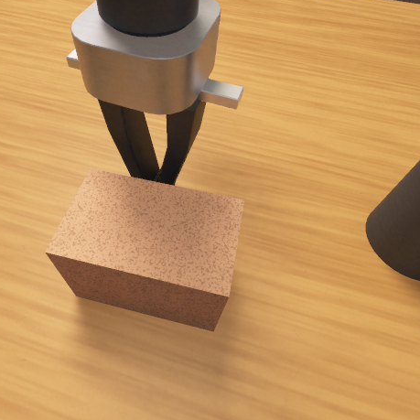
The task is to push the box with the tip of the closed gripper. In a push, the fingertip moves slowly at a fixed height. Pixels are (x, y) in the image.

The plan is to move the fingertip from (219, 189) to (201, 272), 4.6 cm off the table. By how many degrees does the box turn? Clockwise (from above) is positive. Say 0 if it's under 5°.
43
